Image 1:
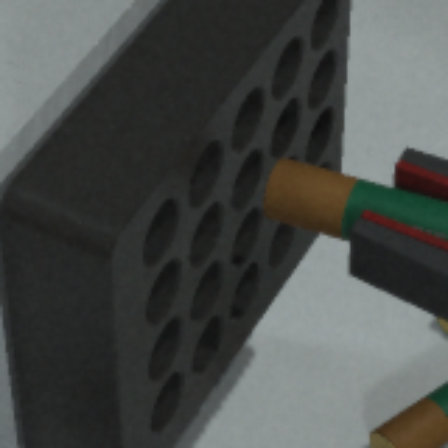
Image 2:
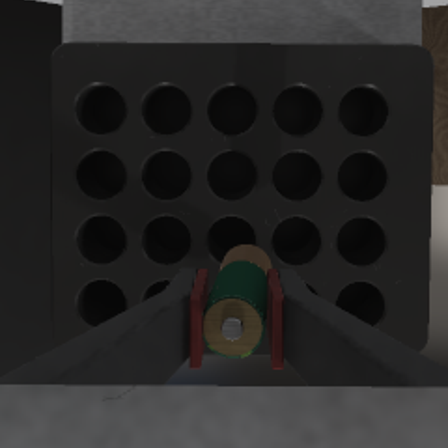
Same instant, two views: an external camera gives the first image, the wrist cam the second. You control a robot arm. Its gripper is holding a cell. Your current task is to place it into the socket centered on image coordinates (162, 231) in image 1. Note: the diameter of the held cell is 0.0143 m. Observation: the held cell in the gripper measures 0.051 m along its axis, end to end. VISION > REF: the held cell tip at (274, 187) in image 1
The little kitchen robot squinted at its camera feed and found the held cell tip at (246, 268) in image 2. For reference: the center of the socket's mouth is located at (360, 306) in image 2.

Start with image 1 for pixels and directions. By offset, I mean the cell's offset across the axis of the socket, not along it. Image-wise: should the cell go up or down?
Down

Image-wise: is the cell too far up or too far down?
Too far up

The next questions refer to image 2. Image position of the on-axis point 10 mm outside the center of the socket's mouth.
(366, 315)

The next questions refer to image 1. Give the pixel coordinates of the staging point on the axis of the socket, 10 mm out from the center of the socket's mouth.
(203, 248)

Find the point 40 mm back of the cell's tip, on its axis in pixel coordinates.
(442, 235)

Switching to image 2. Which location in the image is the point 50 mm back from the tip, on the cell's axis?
(232, 327)

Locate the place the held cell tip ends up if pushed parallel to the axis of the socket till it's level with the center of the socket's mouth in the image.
(246, 262)

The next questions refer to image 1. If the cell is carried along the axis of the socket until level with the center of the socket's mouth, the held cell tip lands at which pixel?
(238, 173)

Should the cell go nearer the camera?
Yes

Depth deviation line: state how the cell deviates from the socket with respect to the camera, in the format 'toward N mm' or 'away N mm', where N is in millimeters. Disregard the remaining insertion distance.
away 32 mm

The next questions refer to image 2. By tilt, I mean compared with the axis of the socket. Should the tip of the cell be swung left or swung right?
It should be swung left.
